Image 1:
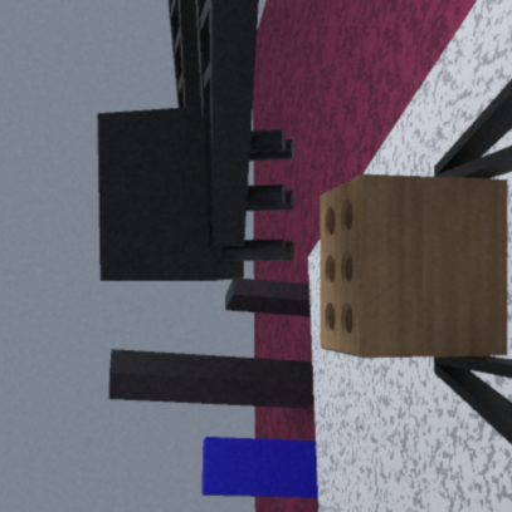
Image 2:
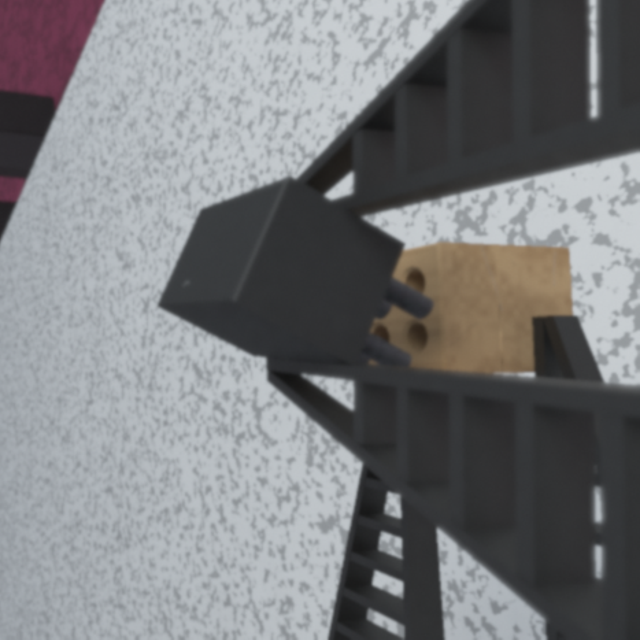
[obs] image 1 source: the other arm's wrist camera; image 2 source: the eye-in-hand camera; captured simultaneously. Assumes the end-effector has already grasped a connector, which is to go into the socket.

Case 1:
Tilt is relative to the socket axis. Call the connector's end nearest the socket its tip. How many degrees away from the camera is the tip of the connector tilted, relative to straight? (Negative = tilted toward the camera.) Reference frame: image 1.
-25°
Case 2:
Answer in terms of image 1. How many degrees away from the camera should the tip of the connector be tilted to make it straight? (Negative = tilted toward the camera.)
25°
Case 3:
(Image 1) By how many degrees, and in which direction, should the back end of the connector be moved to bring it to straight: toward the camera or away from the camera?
25°, toward the camera
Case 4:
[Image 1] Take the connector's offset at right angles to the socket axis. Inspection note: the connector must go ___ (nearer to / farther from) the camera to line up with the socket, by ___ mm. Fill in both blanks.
Farther from, 3 mm
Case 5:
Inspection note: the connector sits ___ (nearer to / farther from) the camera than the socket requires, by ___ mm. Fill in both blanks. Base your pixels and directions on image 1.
Nearer to, 3 mm
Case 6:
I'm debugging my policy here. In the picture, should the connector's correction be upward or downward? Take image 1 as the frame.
Downward
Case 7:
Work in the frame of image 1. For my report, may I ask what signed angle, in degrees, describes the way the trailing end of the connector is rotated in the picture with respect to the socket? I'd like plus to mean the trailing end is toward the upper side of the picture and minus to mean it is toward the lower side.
-2°
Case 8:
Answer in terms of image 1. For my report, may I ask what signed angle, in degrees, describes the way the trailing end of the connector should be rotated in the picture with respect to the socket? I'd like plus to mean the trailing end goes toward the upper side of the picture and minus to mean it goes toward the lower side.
+2°
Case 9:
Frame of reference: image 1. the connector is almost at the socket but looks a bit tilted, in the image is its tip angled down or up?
its tip is angled up.
